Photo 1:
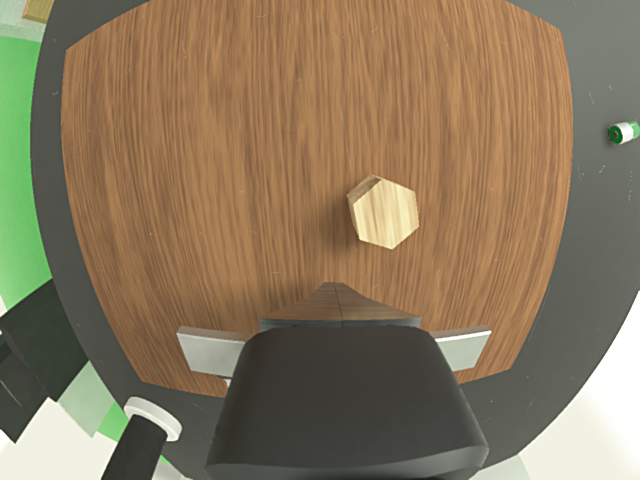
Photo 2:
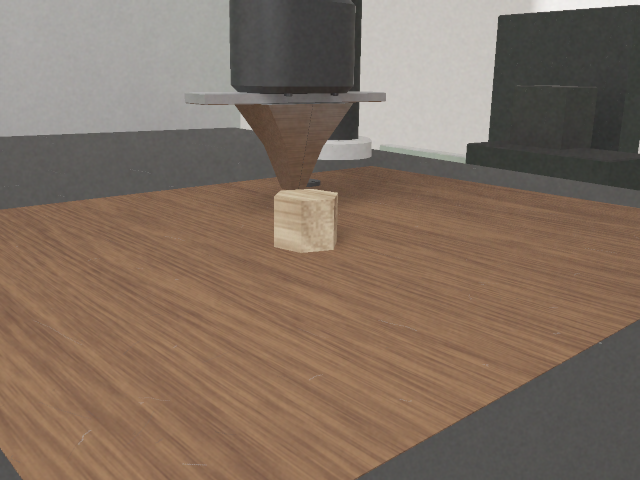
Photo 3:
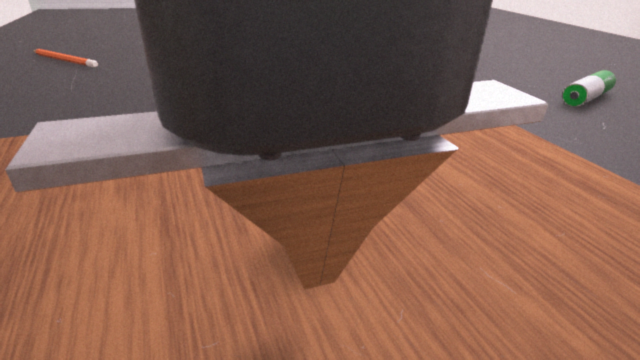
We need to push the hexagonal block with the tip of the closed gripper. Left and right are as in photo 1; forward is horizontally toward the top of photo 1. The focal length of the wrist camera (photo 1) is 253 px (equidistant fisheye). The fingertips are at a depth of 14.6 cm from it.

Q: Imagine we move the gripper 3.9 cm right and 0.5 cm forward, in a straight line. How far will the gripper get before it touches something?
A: All the way
